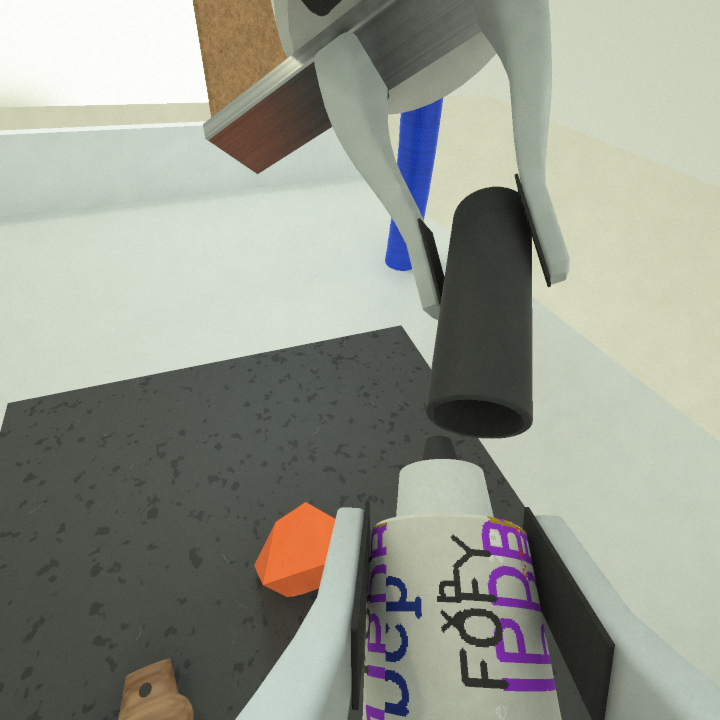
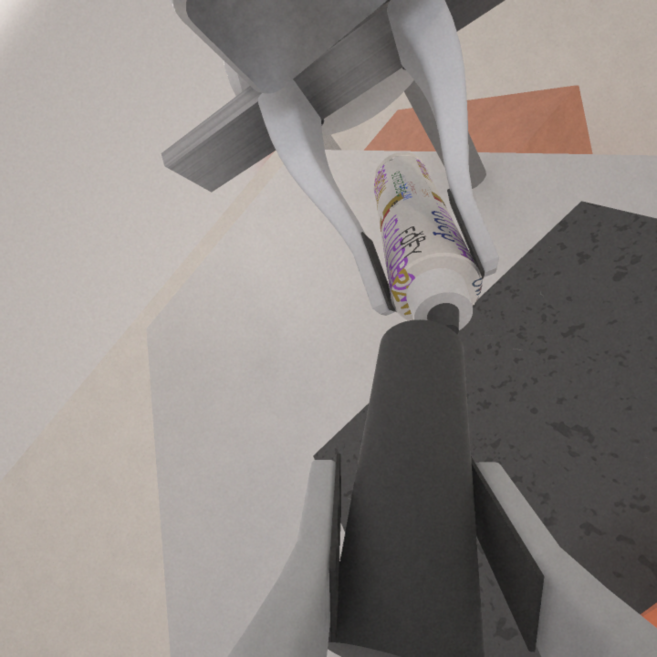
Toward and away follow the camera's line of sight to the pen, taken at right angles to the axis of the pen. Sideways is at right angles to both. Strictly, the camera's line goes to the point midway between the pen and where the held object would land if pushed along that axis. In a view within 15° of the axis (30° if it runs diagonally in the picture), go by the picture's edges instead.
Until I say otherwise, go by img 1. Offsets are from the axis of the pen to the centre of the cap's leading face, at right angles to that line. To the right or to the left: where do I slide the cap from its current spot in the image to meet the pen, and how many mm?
To the left, 6.8 mm
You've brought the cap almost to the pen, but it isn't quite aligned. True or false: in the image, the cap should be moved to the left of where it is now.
True
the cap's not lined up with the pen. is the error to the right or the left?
to the right
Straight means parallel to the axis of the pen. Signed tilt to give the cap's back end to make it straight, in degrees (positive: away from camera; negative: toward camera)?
+3.5°
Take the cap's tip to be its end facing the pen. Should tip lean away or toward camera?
toward
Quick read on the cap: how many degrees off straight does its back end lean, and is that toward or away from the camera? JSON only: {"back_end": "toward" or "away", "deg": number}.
{"back_end": "toward", "deg": 3.5}
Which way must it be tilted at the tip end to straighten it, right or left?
right
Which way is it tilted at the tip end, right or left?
left
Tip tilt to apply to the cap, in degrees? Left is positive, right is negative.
-10.6°
